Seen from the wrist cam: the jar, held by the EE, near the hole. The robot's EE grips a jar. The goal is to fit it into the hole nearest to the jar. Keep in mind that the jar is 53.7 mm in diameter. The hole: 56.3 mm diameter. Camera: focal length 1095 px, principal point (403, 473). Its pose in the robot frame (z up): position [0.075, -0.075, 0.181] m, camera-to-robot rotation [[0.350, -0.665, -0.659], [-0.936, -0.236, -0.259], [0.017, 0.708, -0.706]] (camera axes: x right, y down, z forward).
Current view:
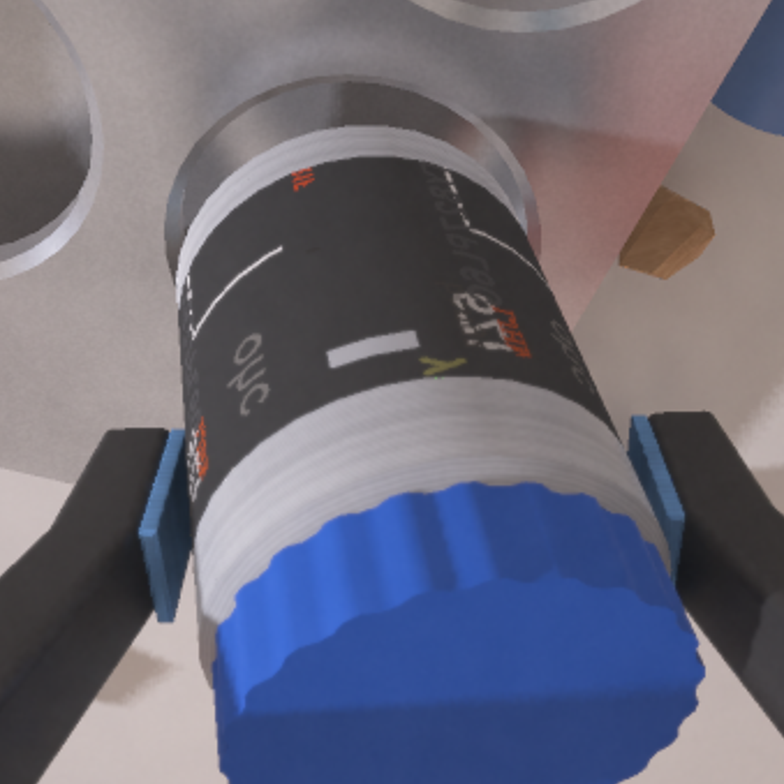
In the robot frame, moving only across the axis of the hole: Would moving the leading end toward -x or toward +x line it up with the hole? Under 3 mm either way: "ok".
ok
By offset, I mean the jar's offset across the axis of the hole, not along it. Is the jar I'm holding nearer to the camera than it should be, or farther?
It's nearer than it should be.
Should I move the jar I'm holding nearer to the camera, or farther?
I should move it farther.
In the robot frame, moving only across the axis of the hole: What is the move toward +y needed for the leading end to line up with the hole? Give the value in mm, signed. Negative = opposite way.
0
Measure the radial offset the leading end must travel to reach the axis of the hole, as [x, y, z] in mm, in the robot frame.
[-1.0, -0.4, 0.0]
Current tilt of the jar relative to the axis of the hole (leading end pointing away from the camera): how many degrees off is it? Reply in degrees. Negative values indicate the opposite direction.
0.0
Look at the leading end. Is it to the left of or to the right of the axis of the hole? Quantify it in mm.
0 mm
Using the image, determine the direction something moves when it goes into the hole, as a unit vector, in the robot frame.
[0.00, 0.00, -1.00]
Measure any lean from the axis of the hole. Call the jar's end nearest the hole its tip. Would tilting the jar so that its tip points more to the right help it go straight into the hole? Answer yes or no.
yes
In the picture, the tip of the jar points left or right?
left
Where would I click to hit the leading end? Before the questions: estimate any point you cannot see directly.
(352, 280)
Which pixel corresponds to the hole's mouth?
(353, 254)
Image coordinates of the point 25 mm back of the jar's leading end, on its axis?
(378, 384)
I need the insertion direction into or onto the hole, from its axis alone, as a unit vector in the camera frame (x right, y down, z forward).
[-0.02, -0.71, 0.71]
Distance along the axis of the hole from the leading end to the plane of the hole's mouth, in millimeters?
8 mm
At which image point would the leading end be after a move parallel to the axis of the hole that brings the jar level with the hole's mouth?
(353, 249)
